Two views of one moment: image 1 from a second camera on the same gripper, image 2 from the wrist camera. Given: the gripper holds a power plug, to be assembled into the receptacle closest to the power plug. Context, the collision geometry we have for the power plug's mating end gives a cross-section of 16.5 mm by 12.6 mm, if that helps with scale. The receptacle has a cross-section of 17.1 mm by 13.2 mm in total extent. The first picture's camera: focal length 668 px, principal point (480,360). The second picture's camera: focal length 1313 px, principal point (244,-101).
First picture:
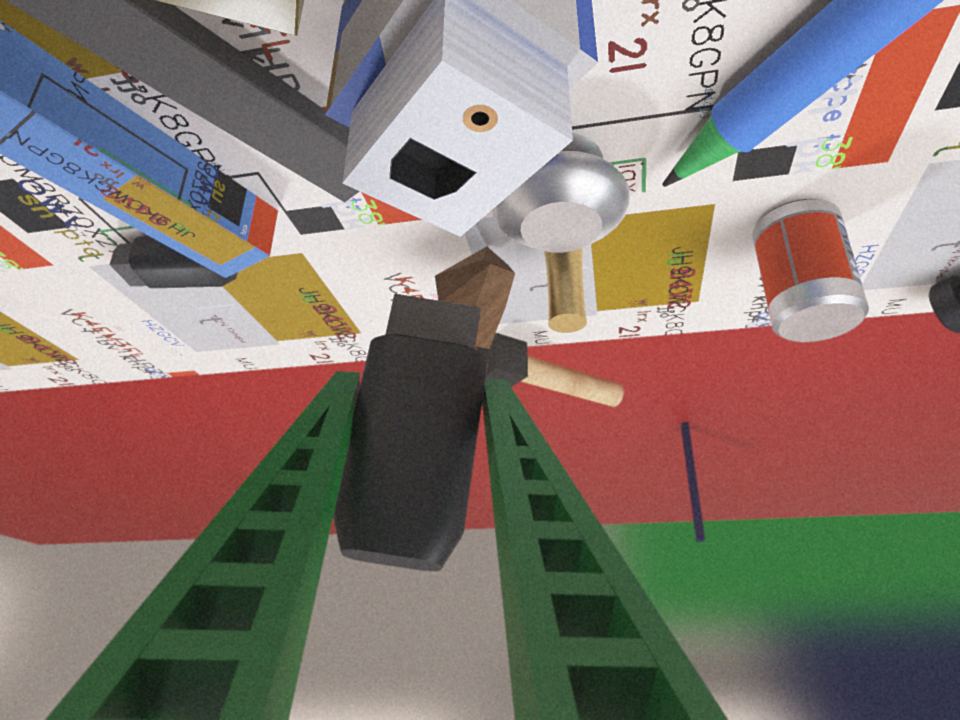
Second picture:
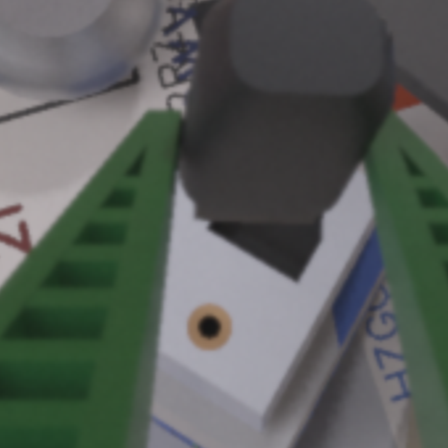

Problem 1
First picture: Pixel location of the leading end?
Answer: (436,315)

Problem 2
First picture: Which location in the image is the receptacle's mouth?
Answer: (427,173)

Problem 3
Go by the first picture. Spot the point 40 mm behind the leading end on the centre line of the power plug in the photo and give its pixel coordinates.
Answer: (399,519)

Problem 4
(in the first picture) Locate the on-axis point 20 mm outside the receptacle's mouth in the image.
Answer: (423,244)

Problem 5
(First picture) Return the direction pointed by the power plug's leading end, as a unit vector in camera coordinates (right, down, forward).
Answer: [0.13, -0.89, 0.43]

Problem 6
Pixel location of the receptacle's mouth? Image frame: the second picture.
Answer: (271,220)

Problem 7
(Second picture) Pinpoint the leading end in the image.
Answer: (253,178)

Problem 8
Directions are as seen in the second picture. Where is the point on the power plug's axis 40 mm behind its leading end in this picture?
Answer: (297,64)

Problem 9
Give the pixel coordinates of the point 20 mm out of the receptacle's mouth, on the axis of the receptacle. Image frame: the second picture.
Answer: (274,185)

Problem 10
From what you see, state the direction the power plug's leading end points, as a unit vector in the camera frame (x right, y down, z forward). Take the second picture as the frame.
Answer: [-0.12, 0.51, 0.85]

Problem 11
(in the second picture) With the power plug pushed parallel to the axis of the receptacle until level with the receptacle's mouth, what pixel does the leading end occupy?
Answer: (252,251)

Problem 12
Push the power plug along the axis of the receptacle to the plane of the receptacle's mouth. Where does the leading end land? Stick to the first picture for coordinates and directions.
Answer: (443,158)

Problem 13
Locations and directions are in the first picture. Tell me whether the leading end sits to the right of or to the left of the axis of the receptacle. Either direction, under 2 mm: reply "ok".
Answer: Right

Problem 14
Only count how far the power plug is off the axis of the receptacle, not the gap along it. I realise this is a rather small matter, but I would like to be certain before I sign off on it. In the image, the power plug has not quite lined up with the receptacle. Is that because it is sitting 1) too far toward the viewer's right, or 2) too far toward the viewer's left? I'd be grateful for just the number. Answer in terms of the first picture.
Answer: 1

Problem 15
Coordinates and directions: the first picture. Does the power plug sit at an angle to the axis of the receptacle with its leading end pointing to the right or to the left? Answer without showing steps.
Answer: Right

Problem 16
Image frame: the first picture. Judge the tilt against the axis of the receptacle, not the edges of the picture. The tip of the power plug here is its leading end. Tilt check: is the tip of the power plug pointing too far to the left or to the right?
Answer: right

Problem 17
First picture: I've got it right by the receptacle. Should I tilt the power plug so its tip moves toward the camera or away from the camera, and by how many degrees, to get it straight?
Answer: Tip away from the camera, 1.7°

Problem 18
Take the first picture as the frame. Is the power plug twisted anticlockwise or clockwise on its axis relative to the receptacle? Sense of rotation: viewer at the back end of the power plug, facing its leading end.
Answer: Anticlockwise

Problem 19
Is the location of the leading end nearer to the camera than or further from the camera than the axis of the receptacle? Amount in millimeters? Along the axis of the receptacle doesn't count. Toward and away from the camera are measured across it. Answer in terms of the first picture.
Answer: Nearer, 5.1 mm

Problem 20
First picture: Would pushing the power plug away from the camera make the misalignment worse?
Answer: No
